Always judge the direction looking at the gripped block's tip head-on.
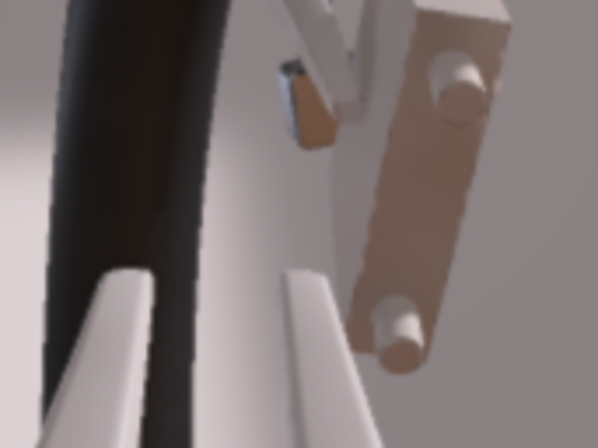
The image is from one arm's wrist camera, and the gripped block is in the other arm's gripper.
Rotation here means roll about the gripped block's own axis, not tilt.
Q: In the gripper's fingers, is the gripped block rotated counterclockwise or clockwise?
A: clockwise
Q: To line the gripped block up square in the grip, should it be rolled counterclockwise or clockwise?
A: counterclockwise
